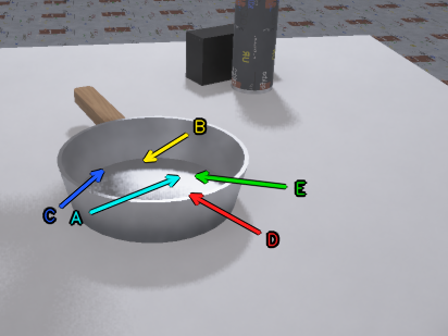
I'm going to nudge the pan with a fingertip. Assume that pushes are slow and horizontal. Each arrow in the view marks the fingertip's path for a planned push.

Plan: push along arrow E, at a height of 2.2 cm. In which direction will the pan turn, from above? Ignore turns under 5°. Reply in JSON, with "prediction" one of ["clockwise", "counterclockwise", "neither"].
{"prediction": "neither"}
